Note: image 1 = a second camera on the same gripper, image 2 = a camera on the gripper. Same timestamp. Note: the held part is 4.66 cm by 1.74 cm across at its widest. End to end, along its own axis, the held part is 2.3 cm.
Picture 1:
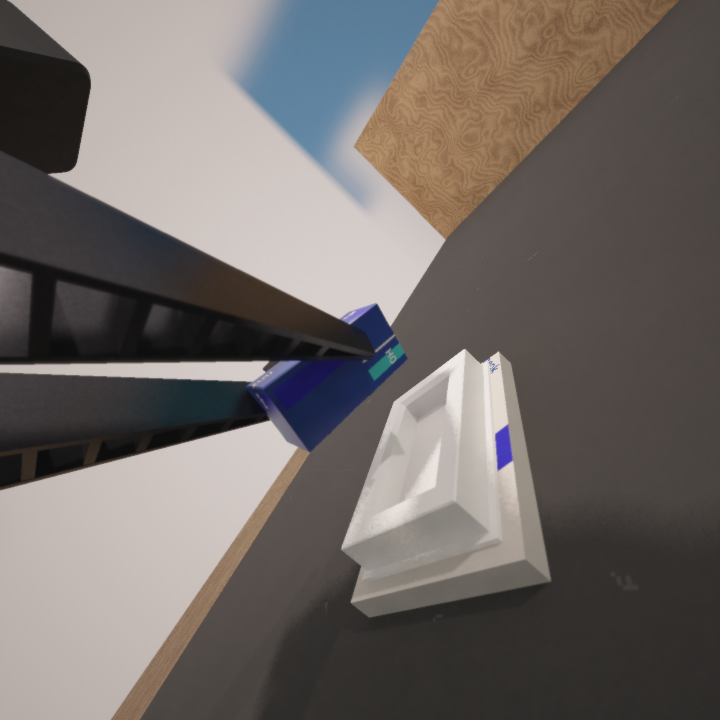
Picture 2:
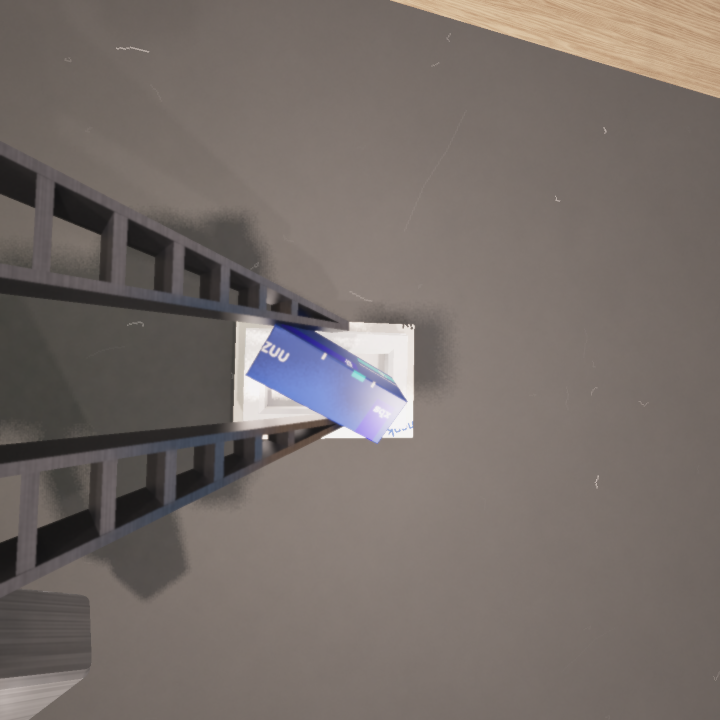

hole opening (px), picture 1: (412, 432)
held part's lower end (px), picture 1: (350, 399)
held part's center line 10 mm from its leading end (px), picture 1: (335, 376)
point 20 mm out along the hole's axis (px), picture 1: (369, 394)
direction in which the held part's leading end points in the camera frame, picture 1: [0.50, 0.82, 0.28]
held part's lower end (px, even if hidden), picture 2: (327, 365)
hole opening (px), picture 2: (328, 380)
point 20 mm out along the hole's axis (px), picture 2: (330, 382)
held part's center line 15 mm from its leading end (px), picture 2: (329, 379)
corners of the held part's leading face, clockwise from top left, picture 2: (283, 313), (389, 376), (366, 410), (259, 352)
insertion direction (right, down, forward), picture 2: [-0.14, 0.03, 0.99]
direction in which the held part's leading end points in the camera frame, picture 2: [-0.14, -0.30, 0.95]
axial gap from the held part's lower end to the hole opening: 23.2 mm
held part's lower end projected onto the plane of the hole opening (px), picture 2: (325, 366)
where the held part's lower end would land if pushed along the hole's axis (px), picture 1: (399, 443)
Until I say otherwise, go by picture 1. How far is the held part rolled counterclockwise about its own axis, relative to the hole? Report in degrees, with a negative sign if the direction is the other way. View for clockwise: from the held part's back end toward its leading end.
-29.7
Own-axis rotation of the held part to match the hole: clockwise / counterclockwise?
counterclockwise
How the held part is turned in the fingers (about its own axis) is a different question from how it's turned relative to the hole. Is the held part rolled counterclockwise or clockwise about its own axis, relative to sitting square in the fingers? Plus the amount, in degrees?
clockwise, 29.6°
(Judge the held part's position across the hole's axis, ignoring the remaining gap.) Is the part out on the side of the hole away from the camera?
Yes
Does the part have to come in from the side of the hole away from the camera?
Yes
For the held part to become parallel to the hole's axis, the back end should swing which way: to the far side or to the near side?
far side
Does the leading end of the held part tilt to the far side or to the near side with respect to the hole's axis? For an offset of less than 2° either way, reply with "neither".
far side
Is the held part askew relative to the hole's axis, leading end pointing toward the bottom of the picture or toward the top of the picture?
down
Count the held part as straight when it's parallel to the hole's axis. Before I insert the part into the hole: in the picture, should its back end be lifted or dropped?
Dropped
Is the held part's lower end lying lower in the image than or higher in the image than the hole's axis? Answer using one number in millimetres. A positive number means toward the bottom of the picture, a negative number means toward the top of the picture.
5.7
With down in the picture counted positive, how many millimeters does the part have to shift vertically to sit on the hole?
-5.7 mm
